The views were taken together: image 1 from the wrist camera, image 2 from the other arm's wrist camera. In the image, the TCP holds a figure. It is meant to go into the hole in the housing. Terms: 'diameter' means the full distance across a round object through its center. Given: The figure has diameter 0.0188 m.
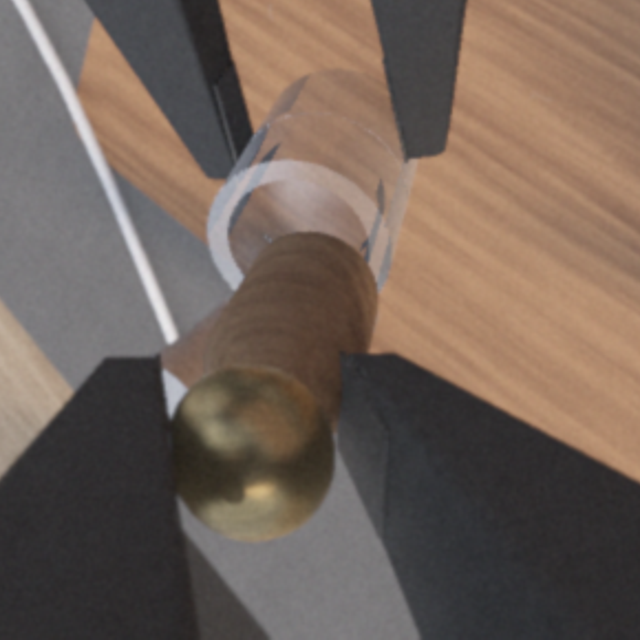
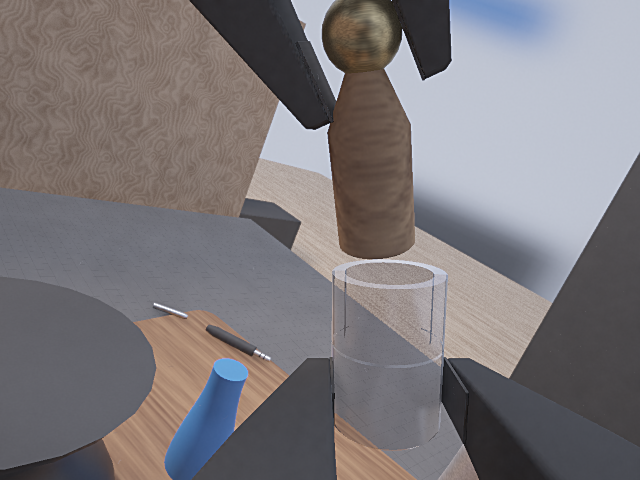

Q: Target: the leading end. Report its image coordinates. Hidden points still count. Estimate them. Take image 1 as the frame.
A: (312, 293)
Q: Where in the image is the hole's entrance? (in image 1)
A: (296, 244)
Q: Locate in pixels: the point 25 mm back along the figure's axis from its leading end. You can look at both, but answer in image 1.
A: (285, 360)
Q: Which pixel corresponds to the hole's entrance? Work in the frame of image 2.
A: (389, 272)
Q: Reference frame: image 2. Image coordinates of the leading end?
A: (376, 243)
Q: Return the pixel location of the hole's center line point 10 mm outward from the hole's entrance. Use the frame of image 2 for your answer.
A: (390, 231)
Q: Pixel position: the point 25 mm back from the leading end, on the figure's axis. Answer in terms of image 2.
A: (369, 143)
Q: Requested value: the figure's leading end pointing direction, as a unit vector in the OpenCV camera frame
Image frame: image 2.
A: [0.11, 0.91, 0.39]
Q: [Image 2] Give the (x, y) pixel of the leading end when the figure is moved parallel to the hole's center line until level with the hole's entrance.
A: (376, 267)
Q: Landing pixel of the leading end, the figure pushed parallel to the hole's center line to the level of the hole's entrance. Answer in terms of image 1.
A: (320, 271)
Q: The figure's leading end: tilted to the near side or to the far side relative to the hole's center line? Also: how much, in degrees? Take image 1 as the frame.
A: 14 degrees to the far side
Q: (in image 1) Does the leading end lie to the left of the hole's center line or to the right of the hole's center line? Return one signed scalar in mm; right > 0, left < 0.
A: +5
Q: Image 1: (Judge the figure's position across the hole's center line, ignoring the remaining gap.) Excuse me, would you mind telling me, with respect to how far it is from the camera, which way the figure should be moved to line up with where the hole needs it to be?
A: Nearer the camera
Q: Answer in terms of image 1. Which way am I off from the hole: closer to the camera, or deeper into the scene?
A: Deeper into the scene.
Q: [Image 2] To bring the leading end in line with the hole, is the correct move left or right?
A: Right
